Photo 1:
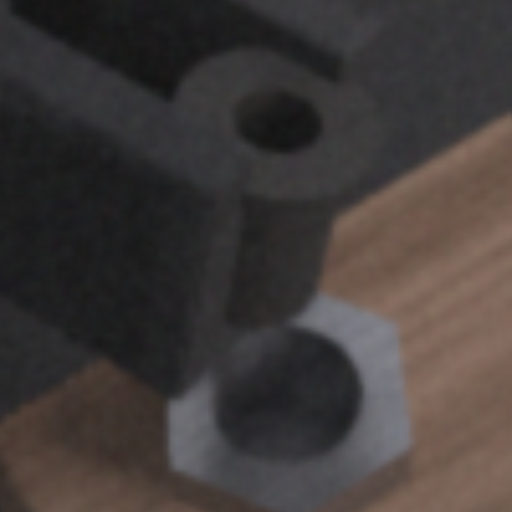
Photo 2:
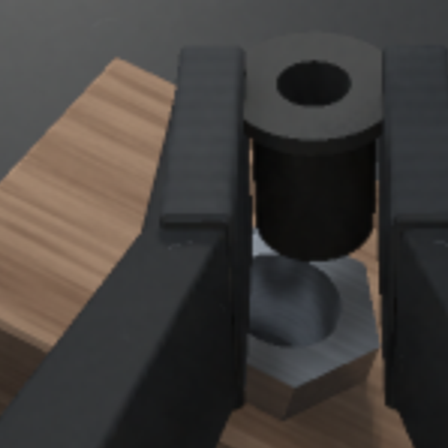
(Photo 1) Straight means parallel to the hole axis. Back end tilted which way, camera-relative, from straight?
Away from the camera.
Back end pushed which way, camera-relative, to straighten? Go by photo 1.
Toward the camera.
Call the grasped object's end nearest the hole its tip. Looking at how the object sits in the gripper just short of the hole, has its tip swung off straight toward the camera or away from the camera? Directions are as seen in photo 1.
Its tip has swung 9° toward the camera.
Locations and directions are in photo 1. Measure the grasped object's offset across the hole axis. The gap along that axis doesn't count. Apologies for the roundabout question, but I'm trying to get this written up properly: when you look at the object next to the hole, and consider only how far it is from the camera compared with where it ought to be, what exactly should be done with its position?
Move it closer to the camera
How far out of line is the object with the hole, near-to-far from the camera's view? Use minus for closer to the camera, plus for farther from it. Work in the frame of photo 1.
+2.5 mm
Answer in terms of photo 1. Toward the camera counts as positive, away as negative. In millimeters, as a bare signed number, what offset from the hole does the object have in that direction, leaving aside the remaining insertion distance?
-2.5
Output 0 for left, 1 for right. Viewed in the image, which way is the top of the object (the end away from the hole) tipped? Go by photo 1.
1
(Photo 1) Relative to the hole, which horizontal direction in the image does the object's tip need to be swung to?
Right
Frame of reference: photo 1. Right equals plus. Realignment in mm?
2.8 mm
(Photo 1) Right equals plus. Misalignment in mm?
-2.8 mm
